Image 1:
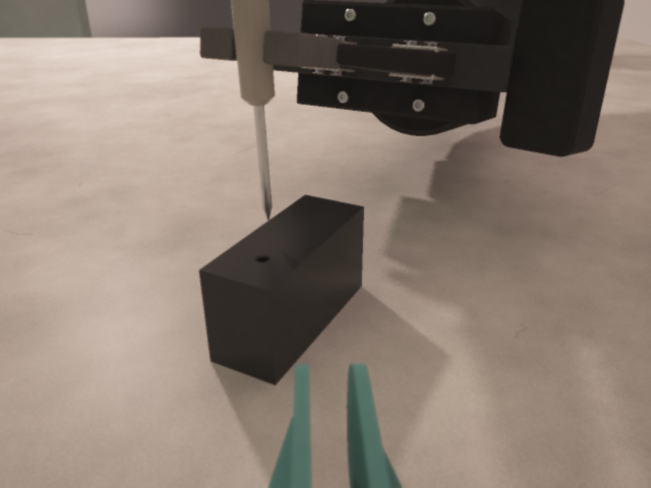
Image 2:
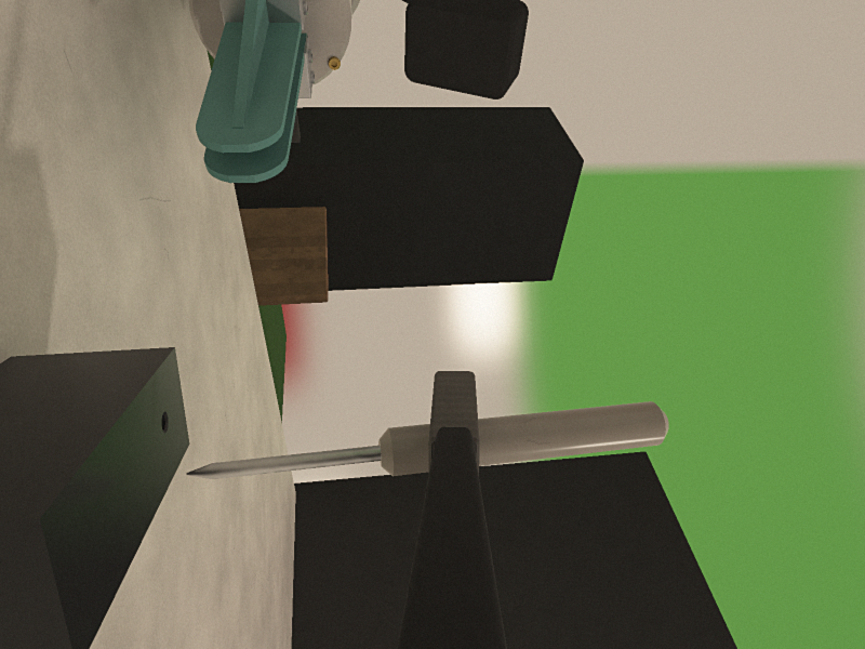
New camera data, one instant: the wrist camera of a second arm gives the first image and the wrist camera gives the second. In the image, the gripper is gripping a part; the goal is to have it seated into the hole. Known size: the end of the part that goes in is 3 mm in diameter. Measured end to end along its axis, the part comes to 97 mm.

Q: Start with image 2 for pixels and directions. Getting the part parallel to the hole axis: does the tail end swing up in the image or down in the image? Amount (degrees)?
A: 1° down
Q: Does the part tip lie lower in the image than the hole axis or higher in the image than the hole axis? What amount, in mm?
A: 10 mm lower
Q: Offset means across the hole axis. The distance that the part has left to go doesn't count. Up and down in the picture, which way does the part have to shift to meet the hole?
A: Up
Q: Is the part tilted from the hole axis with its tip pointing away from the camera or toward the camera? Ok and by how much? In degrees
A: 2° toward
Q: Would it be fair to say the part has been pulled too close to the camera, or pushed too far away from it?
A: pulled
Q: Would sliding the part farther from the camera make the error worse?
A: No
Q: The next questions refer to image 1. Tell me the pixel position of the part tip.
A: (268,220)
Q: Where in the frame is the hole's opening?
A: (262,258)
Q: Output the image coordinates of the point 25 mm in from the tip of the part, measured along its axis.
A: (261,141)
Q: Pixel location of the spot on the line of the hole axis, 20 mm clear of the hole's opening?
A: (258,195)
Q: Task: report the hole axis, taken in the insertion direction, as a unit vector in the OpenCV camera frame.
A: [0.00, 0.88, 0.47]
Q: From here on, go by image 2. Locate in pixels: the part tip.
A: (186,474)
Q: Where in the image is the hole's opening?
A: (165,422)
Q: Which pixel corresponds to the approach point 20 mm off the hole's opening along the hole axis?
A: (267,414)
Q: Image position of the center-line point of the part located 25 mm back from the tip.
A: (323,459)
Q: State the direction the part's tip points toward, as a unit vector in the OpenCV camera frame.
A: [-0.98, 0.07, -0.18]
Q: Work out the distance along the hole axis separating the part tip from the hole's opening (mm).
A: 6
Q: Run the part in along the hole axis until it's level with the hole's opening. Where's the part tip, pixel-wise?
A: (151,477)
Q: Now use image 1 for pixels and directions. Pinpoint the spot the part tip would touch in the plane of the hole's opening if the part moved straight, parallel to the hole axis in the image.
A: (269,238)
